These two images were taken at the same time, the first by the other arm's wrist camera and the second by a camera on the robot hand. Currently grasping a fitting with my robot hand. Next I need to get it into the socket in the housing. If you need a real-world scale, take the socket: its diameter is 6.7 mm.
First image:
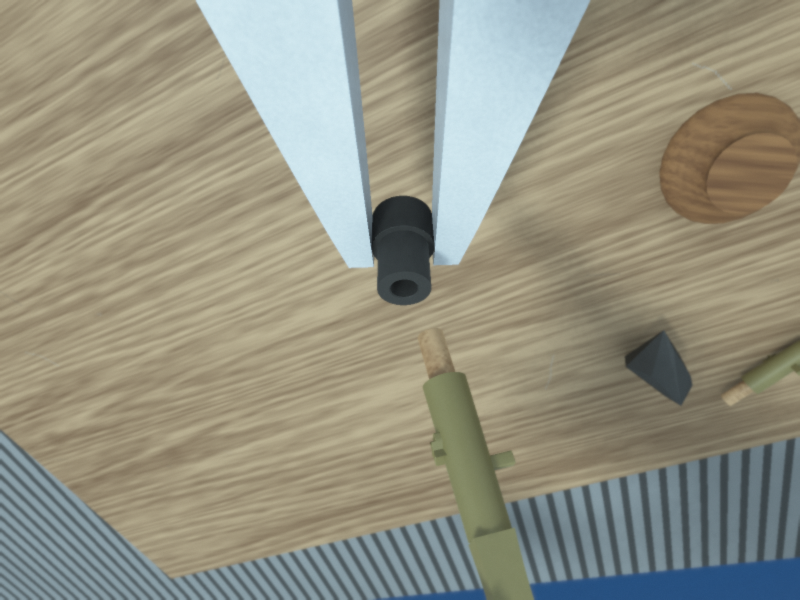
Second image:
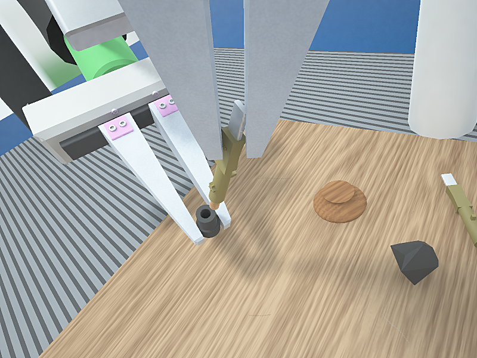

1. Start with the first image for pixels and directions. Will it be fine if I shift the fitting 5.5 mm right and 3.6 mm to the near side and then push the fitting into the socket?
Not yet. That move goes the wrong way. Swing the fitting's tail end 12° left and 5° to the near side, pivoting on its tip. Shift the fitting 5.5 mm left and 3.6 mm to the near side. Then guide it straight in.
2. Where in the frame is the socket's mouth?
(404, 289)
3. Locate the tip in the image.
(430, 334)
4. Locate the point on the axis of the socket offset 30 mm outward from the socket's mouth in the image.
(407, 406)
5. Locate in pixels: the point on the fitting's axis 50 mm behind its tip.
(502, 577)
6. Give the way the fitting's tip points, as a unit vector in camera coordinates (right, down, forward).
[-0.23, -0.82, 0.53]
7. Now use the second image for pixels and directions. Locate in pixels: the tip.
(214, 205)
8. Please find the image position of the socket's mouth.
(205, 213)
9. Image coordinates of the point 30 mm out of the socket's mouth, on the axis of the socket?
(199, 191)
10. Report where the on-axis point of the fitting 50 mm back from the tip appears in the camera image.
(227, 156)
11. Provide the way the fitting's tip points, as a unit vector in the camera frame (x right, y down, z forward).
[-0.20, 0.54, 0.82]
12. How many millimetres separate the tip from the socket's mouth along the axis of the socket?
10.7 mm
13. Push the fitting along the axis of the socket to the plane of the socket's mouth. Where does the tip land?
(215, 213)
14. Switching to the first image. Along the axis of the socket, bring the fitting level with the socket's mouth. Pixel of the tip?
(427, 297)
